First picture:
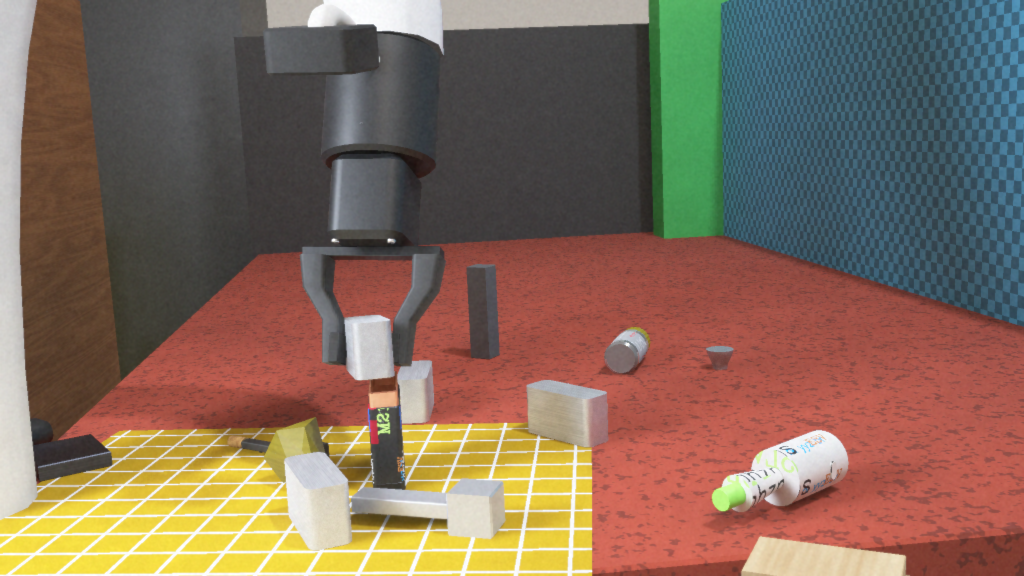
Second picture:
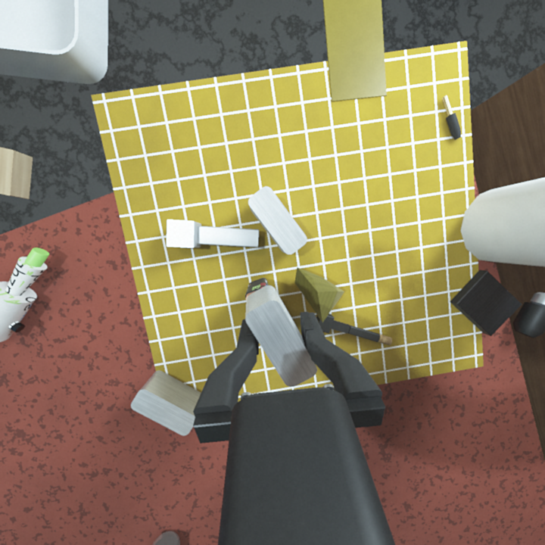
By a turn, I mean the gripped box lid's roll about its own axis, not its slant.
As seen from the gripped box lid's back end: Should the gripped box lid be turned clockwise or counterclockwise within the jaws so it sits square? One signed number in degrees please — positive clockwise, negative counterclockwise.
23

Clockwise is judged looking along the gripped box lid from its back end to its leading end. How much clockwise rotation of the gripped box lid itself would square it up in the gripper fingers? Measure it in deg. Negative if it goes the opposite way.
23

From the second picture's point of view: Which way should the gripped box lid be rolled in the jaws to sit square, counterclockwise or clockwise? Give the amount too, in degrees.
Clockwise, 23 degrees
